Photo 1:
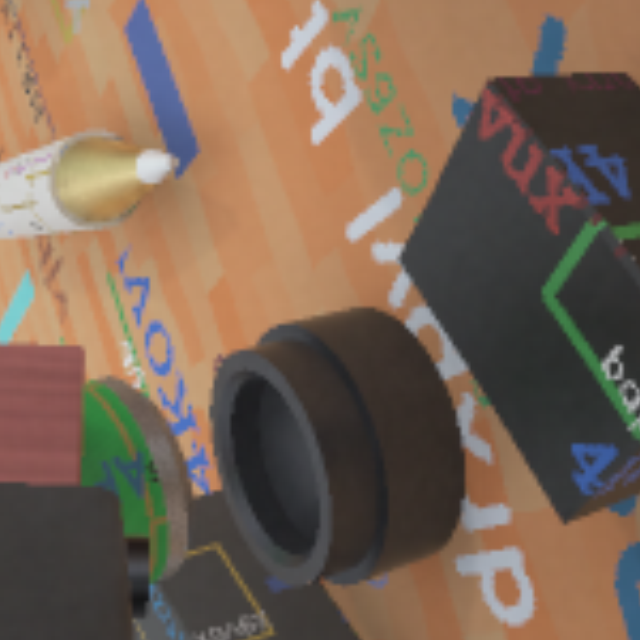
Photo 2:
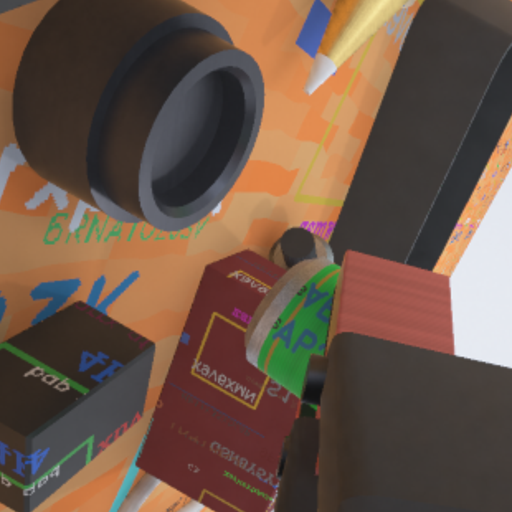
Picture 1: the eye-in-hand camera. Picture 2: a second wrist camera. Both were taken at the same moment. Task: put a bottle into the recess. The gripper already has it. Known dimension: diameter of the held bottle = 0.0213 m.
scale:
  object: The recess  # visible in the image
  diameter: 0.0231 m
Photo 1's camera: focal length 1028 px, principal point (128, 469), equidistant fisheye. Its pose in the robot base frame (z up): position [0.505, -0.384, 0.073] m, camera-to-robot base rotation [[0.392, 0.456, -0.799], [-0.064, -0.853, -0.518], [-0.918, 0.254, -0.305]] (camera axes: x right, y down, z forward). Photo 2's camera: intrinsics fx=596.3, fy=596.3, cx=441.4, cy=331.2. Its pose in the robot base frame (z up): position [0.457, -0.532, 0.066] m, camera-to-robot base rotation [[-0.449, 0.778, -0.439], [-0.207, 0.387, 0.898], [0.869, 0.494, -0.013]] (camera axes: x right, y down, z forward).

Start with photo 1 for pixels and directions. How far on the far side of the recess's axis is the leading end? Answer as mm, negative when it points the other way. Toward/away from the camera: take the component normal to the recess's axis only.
-17
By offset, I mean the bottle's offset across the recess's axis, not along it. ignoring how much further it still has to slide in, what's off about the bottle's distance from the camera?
it's too close
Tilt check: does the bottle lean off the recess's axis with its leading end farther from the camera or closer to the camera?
Farther
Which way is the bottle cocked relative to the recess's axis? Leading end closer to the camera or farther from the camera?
Farther
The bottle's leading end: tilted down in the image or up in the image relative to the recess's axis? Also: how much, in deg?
Up, 2.1°
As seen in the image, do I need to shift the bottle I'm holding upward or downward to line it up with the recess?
downward
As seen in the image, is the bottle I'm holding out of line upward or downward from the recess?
upward
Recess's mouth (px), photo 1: (265, 469)
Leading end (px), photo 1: (150, 472)
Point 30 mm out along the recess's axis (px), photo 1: (39, 535)
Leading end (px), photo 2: (279, 303)
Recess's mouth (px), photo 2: (208, 145)
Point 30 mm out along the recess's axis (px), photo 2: (373, 239)
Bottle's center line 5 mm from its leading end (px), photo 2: (304, 320)
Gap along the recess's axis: 21 mm
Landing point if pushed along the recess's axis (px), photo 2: (173, 242)
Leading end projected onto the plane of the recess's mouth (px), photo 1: (320, 424)
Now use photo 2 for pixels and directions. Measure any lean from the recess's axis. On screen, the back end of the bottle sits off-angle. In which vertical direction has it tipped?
Down
